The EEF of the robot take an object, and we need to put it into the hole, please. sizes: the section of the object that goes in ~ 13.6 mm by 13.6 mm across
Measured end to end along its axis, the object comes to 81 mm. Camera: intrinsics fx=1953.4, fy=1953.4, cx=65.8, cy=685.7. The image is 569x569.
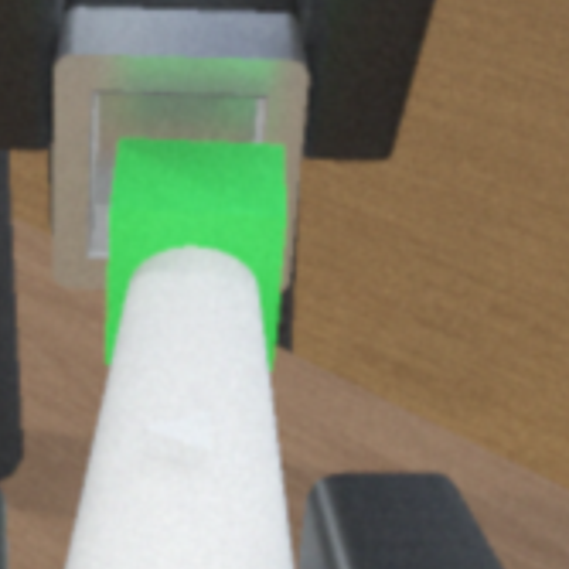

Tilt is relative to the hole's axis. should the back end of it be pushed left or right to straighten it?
right
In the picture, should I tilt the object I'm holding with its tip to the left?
Yes
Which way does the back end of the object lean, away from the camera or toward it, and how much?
Away from the camera, 2.0 degrees.
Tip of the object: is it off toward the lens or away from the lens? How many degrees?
Toward the lens, 2.0°
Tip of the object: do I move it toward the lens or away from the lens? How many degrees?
Away from the lens, 2.0°
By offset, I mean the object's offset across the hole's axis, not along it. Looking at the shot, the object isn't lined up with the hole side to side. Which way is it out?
Right
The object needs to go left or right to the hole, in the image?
Left
